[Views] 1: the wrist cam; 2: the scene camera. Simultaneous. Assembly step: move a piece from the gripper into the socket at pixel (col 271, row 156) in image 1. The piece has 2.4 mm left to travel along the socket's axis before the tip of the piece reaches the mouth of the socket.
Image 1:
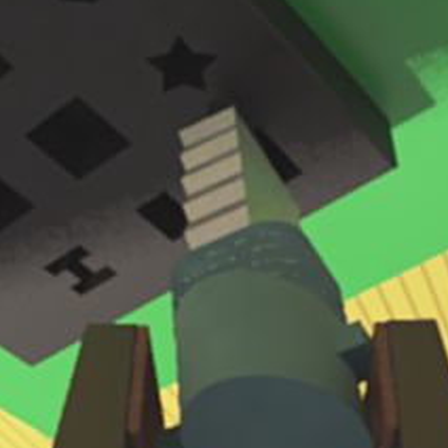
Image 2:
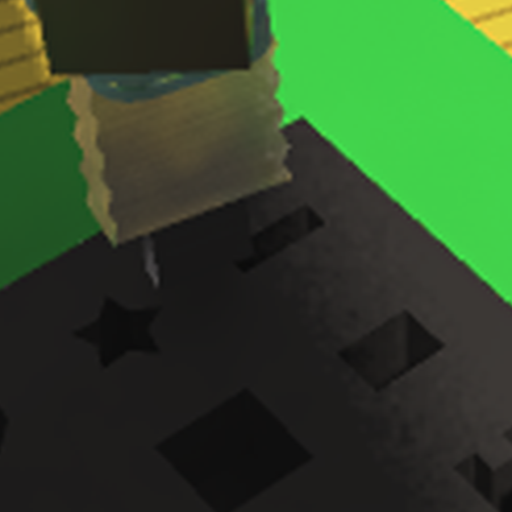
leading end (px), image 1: [235, 123]
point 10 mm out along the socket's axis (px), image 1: [273, 195]
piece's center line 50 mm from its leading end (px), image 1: [268, 363]
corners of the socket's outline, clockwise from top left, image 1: [238, 138], [258, 126], [304, 172], [284, 184]
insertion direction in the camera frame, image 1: [-0.02, -0.72, 0.70]
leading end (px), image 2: [200, 264]
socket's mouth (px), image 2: [274, 238]
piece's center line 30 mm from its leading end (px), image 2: [174, 83]
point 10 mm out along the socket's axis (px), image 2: [270, 186]
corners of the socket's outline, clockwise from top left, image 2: [222, 253], [305, 204], [326, 223], [243, 273]
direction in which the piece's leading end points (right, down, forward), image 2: [0.02, 0.77, 0.64]
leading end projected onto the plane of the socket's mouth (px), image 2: [202, 276]
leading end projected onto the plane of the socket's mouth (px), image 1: [235, 114]
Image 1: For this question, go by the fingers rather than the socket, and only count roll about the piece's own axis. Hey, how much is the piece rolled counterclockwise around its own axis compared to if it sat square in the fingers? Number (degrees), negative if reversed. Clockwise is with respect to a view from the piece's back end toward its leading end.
26
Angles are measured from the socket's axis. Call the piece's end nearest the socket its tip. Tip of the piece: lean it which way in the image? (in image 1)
Right
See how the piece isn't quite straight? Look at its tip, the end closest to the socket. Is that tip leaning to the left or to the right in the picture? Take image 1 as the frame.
Left
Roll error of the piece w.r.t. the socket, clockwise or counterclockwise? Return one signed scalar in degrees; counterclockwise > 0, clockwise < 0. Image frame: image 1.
-11
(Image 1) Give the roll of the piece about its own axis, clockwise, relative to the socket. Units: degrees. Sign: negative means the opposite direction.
11
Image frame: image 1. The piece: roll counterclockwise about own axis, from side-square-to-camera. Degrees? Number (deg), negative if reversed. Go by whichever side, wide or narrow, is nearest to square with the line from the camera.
21
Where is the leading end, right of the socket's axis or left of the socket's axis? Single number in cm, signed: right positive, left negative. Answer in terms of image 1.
-0.61
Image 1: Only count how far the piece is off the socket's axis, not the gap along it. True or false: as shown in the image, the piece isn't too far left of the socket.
False
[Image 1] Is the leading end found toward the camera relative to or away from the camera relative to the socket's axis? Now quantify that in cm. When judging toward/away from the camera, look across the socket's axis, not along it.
toward, 0.91 cm
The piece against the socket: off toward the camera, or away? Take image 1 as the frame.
toward the camera
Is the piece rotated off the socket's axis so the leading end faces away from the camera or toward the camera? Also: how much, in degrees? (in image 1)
away, 2°
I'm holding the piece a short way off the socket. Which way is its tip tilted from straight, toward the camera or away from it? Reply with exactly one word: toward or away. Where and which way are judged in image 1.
away
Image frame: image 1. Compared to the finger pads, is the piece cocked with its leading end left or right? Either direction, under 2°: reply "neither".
left
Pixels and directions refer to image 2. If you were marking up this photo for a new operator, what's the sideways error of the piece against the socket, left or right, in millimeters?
Left, 9.6 mm
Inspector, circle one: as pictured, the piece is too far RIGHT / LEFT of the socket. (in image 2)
Left
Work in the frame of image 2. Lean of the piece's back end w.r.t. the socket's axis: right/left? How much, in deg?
left, 1°
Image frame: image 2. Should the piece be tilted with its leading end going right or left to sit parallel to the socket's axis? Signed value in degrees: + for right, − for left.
-1
